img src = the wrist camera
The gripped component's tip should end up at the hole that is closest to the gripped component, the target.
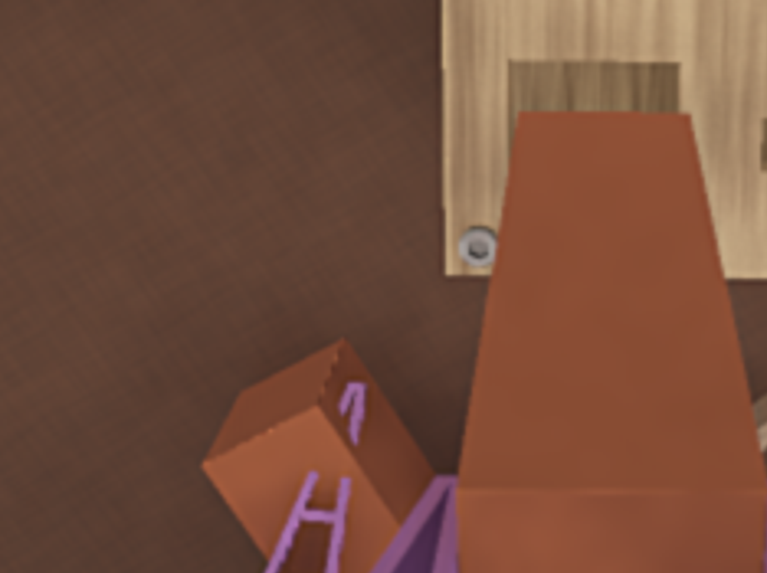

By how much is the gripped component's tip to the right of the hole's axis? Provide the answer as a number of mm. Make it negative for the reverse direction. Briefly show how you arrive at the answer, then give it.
Tip at (602, 190), hole at (593, 142)
Gap along the axis ≈ 9.6 mm
Pushed straight in, it lands at (603, 167)
Its miss has a component of 10.0 px right
Scale that way ≈ 6.43 px/mm
Offset = 10.0 / 6.43 = 1.6 mm
Answer: 1.6
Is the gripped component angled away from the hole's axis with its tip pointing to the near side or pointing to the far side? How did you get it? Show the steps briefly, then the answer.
Tip at (602, 190)
50 mm back along its center line: (606, 378)
If it were straight, that would be at (601, 362)
The difference has a component of 16.3 px to the far side
At about 8.3 px/mm, that's 16.3 / 8.3 = 2.0 mm
Its tail end leans asin(2.0 / 50) = 2° that way, so its tip points to the near side
Answer: Near side
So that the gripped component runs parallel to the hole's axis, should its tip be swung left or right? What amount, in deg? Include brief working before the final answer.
Tip at (602, 190)
50 mm back along its center line: (606, 378)
If it were straight, that would be at (601, 362)
The difference has a component of 5.0 px right
At about 9.12 px/mm, that's 5.0 / 9.12 = 0.5 mm
Its tail end leans asin(0.5 / 50) = 1° that way, so its tip points left
Answer: Right, 1 degree
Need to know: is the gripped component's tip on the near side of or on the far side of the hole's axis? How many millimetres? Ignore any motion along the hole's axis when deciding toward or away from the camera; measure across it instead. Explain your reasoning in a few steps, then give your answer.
Tip at (602, 190), hole at (593, 142)
Gap along the axis ≈ 9.6 mm
Pushed straight in, it lands at (603, 167)
Its miss has a component of 24.2 px to the far side
Scale that way ≈ 6.09 px/mm
Offset = 24.2 / 6.09 = 4.0 mm
Answer: Far side, 4.0 mm
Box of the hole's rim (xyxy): [508, 59, 680, 223]
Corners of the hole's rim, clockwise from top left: (508, 59), (680, 62), (676, 223), (508, 221)
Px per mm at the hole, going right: 6.4
